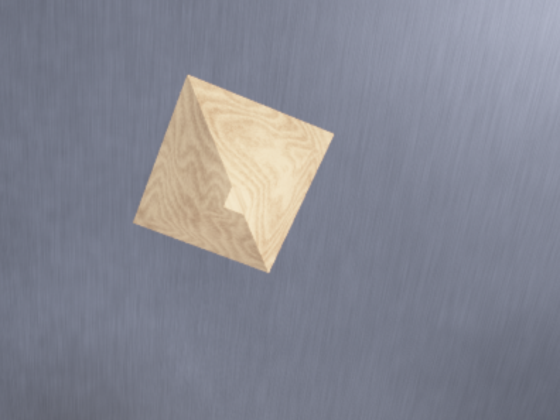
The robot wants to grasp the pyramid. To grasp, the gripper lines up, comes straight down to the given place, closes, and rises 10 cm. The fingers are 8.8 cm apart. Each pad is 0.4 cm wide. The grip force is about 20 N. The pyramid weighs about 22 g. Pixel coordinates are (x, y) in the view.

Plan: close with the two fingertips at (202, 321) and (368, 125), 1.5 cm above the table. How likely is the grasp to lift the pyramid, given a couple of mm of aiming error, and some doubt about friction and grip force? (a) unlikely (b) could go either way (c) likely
a
